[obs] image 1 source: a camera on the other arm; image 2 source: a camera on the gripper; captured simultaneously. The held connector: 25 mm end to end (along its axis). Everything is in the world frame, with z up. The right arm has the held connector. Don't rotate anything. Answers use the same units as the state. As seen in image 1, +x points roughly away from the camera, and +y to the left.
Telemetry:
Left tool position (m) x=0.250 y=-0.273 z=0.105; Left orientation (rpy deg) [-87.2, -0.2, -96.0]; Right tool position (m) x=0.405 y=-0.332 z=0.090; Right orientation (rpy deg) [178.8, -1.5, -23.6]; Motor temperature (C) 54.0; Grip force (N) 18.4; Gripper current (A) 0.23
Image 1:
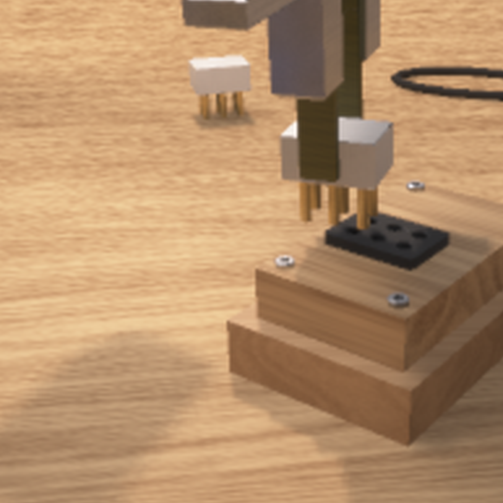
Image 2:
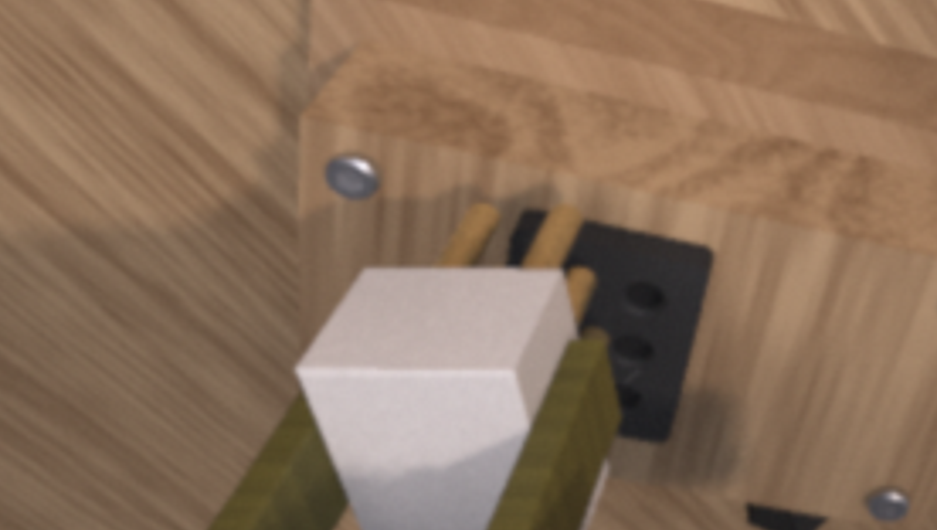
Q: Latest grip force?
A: 18.4 N
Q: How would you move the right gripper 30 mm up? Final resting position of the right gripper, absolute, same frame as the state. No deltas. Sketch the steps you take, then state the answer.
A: Now at x=0.405 y=-0.332 z=0.090
Move by x=0.000 y=0.000 z=0.030
x: 0.405 + 0.000 = 0.405
y: -0.332 + 0.000 = -0.332
z: 0.090 + 0.030 = 0.120
=> x=0.405 y=-0.332 z=0.120
